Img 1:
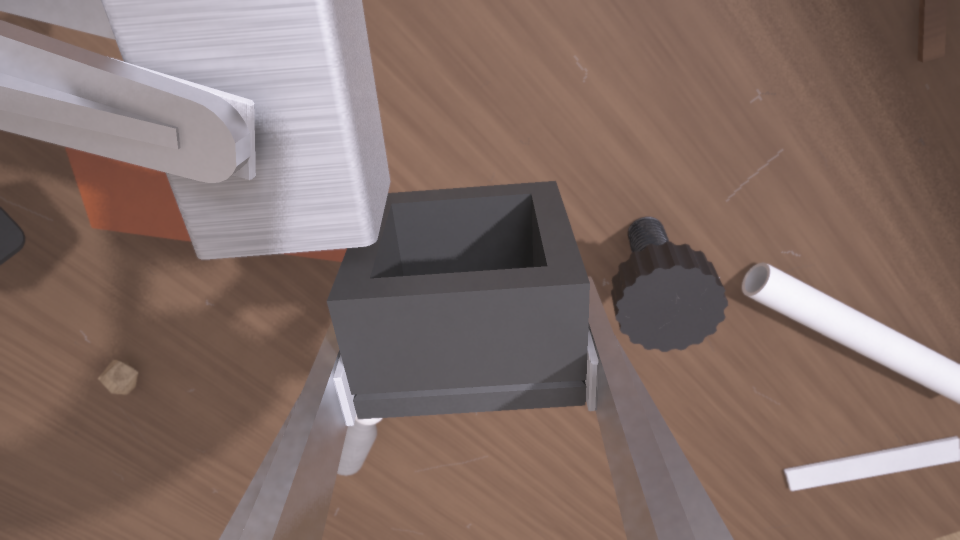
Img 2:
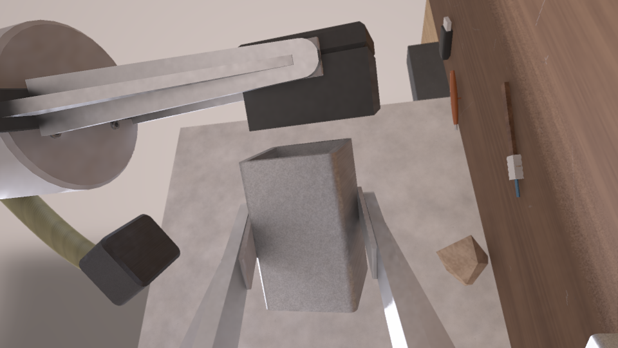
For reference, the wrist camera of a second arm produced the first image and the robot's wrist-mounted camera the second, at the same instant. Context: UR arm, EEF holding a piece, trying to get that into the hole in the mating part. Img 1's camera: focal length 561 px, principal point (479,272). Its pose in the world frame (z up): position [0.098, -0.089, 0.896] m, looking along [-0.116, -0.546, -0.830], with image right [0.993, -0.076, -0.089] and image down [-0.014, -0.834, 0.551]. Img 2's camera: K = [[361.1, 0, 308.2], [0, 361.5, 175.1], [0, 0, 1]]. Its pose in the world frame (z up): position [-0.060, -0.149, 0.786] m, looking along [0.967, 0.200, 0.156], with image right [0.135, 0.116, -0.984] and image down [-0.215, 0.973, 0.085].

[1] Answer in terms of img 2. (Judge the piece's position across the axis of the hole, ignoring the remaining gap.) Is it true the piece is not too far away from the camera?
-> Yes

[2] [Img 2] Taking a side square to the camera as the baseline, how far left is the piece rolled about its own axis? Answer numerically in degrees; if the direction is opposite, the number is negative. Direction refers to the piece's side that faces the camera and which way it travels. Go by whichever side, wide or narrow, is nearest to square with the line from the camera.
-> 19

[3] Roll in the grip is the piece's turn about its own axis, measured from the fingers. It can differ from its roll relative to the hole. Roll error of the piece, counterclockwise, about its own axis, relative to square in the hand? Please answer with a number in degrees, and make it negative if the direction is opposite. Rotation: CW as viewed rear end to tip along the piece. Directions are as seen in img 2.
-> 15

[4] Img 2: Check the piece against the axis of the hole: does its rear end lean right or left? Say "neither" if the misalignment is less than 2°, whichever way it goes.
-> neither

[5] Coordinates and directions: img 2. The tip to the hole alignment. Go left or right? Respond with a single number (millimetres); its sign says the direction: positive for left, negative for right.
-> -9.5

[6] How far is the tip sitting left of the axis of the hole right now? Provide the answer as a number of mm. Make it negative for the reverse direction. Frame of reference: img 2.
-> 9.5

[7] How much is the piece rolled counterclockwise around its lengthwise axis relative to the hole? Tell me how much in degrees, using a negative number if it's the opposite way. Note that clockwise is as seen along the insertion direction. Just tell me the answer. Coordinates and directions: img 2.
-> 2
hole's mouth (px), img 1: (459,231)
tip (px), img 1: (304,213)
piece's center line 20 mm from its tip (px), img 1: (277,106)
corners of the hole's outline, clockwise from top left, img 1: (391,203), (531,193), (547,266), (369,278)
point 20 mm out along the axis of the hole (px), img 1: (449,131)
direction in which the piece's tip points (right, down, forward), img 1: [0.06, 0.85, 0.52]
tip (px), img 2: (298,149)
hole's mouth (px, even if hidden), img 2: (321,118)
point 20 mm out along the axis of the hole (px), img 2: (328,168)
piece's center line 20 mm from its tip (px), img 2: (308,208)
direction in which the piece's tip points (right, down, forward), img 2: [-0.15, -0.97, -0.20]
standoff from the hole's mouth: 7.3 mm
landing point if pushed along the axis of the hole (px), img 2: (295,126)
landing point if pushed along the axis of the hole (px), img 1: (313,248)
